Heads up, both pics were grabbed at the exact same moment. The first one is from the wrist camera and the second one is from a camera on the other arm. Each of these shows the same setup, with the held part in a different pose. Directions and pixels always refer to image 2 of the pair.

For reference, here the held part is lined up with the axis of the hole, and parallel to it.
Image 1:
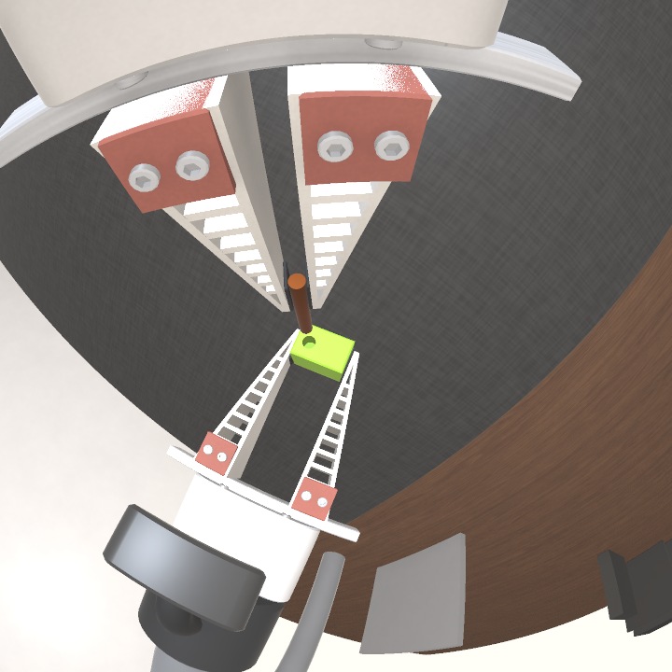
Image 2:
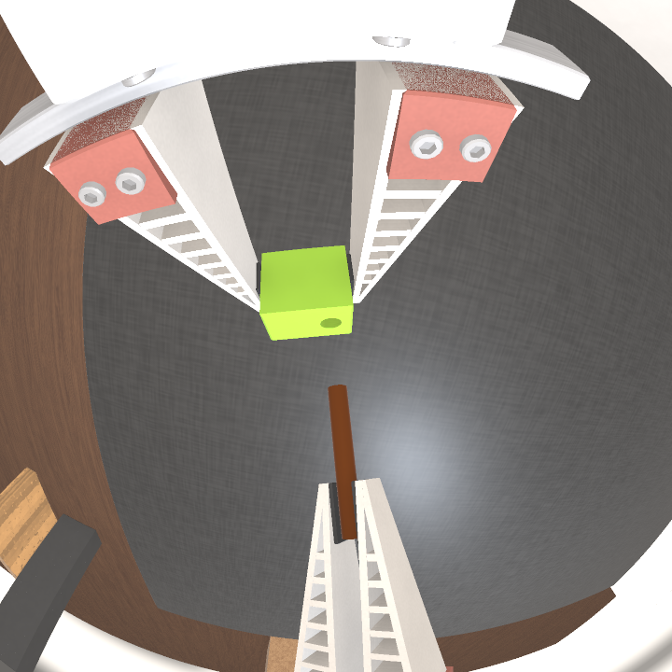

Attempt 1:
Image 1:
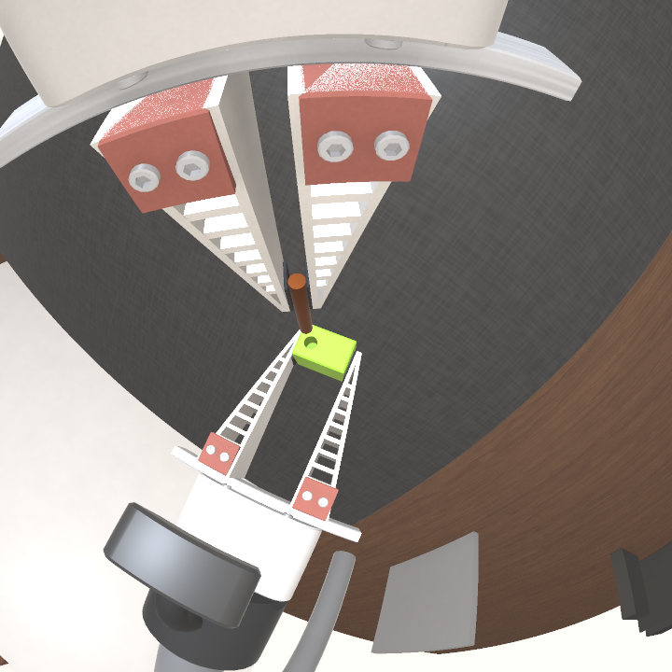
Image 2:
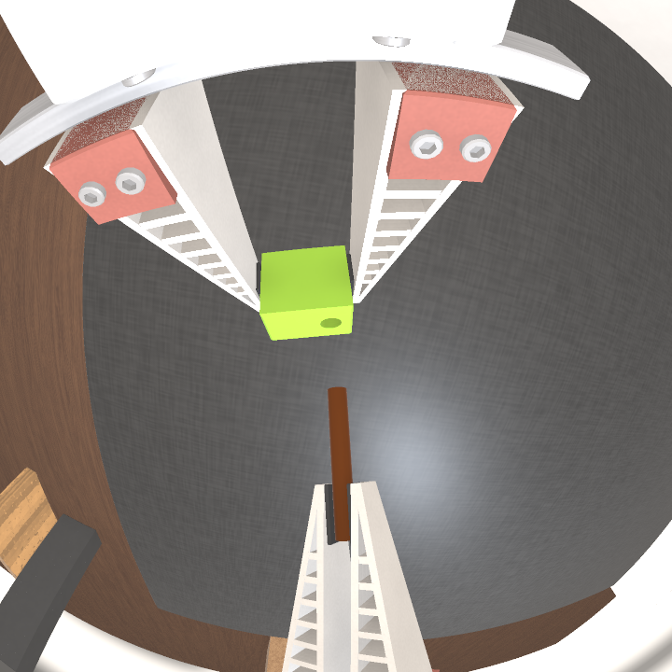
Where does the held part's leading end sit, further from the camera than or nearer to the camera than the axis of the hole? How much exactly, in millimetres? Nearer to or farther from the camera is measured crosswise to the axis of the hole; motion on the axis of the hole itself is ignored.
further, 0.2 mm
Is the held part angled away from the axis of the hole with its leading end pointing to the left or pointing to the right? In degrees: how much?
right, 2°
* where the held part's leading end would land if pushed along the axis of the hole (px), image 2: (330, 323)

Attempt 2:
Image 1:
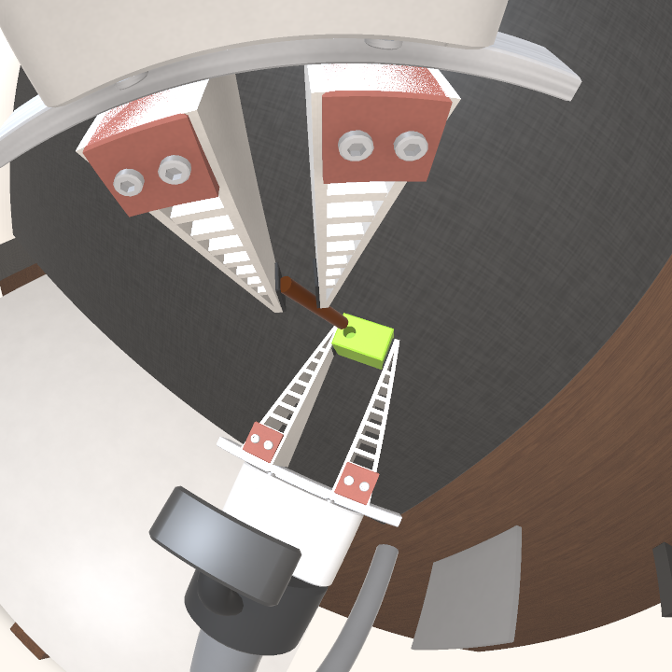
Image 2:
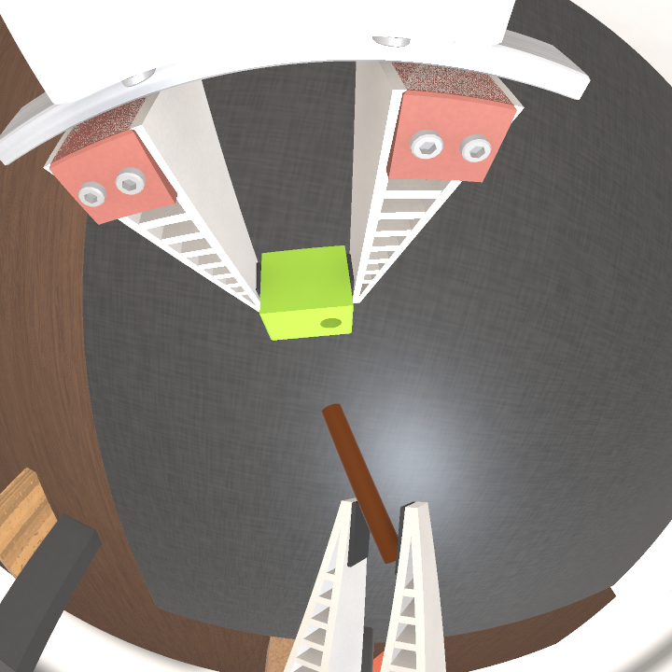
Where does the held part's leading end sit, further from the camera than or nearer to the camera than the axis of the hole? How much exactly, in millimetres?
nearer, 5.0 mm
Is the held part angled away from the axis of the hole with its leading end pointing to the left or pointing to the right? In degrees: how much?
left, 16°
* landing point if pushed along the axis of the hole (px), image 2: (323, 316)

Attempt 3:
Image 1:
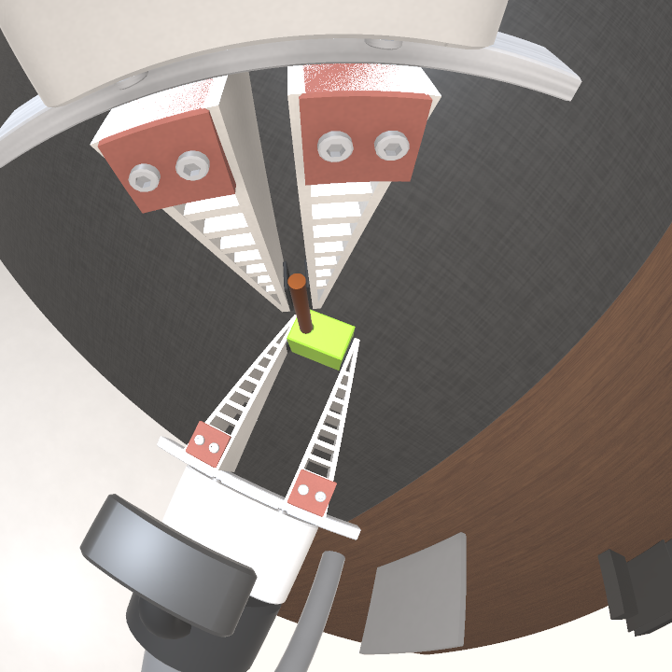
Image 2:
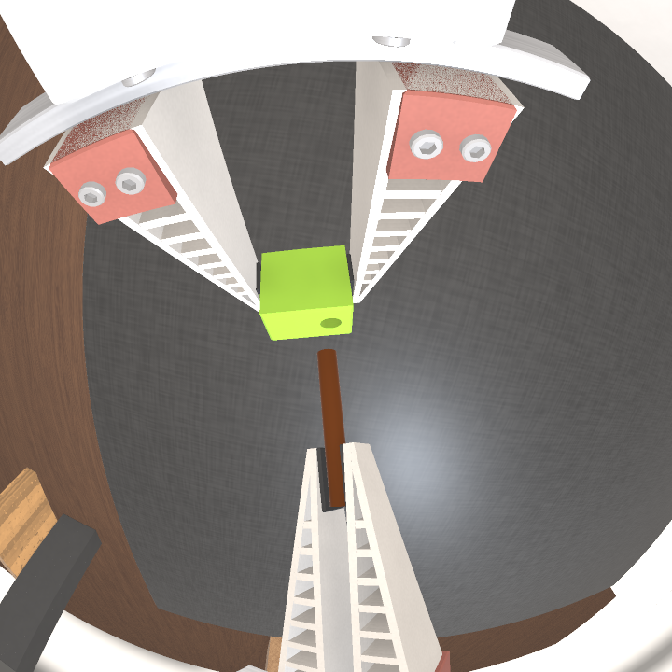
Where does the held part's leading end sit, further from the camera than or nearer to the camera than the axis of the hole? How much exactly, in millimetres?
nearer, 4.1 mm
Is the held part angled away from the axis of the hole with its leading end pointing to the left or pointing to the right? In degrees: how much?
0°
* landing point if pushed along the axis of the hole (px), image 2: (323, 318)

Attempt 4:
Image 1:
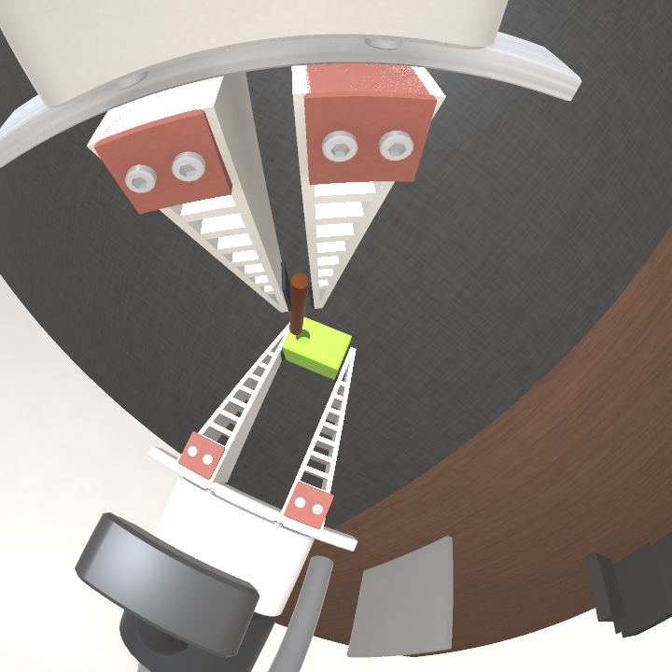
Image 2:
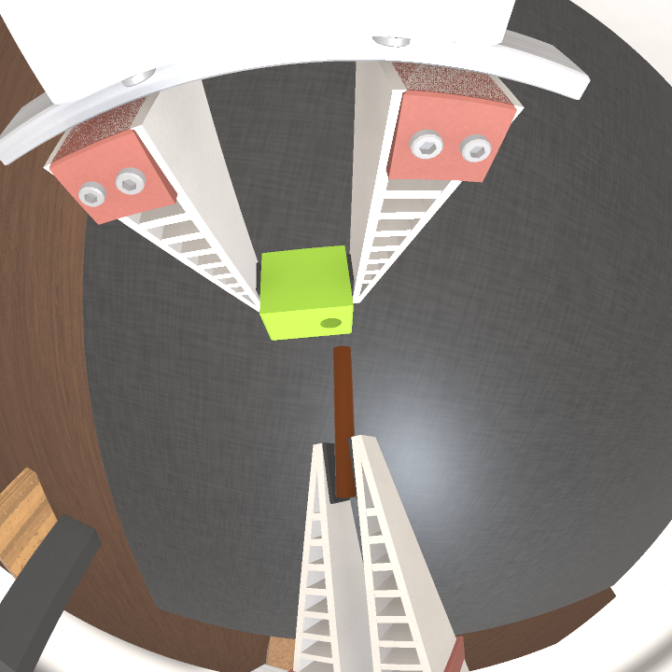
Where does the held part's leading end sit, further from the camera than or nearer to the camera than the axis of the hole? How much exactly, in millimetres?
nearer, 1.0 mm
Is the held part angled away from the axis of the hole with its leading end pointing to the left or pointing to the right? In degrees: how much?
right, 4°
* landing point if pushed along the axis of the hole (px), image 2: (338, 321)

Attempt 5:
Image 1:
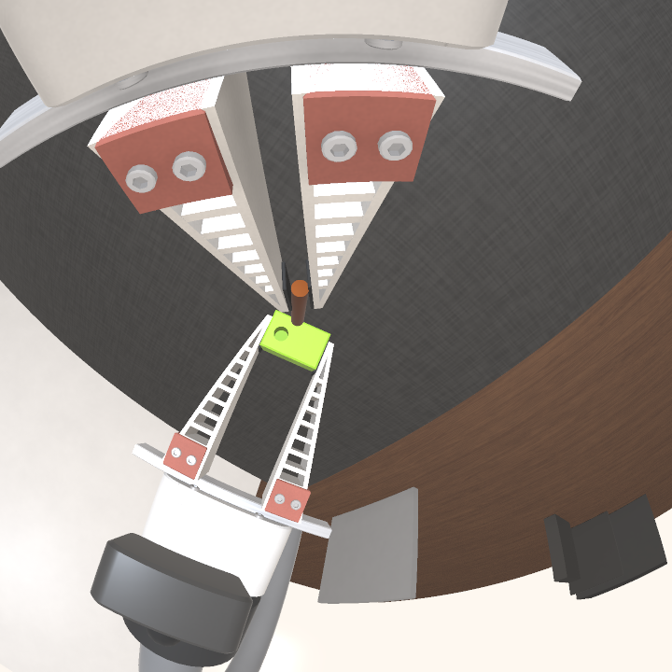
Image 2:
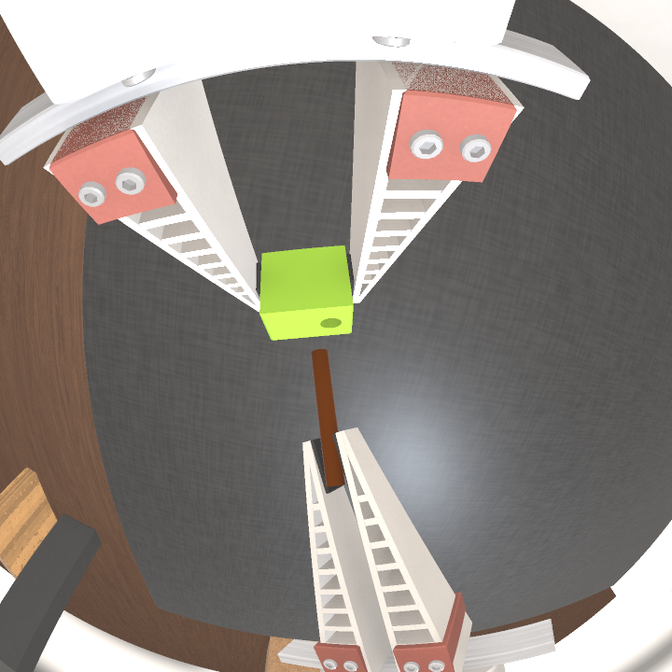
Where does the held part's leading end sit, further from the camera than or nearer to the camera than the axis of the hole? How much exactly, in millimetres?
further, 8.3 mm
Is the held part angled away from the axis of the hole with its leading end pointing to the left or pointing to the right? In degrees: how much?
left, 2°
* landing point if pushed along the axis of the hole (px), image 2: (318, 335)
